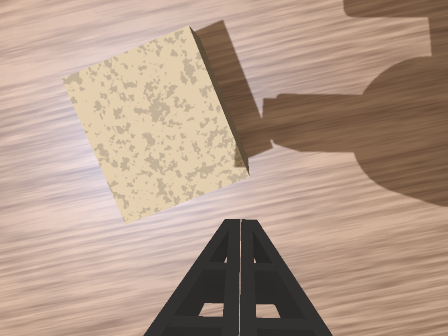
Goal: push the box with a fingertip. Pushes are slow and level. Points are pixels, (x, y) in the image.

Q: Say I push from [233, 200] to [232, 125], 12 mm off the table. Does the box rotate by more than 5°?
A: Yes.
